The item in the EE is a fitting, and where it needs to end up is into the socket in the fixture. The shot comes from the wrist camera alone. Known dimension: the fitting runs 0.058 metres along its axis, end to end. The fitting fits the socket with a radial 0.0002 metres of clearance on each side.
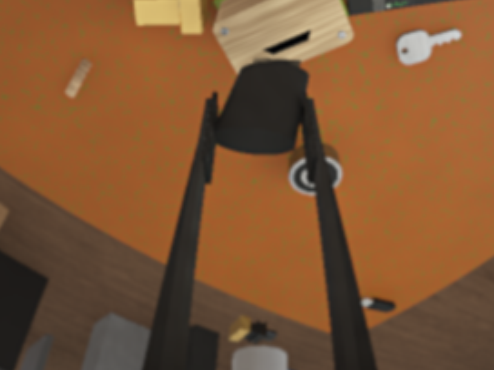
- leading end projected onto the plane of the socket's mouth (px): (277, 57)
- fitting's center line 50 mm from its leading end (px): (256, 128)
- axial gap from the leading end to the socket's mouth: 4 mm

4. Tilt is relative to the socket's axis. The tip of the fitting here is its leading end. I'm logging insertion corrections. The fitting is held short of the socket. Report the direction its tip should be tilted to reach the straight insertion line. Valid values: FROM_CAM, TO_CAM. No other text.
FROM_CAM

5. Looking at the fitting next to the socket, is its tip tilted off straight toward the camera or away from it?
Its tip is tilted off toward the camera.

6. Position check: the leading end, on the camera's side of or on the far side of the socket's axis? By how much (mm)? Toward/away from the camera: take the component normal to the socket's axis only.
far side, 7 mm

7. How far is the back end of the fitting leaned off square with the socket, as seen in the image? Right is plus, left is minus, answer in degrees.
-11°

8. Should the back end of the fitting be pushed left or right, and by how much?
Right, 11°
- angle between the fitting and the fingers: 12 degrees
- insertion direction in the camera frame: [0.02, -0.50, 0.87]
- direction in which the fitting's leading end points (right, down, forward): [0.20, -0.55, 0.81]
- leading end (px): (277, 61)

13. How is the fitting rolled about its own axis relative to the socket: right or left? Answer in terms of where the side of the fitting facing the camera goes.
right

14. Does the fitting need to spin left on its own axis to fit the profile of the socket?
yes
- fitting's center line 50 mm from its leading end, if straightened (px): (279, 122)
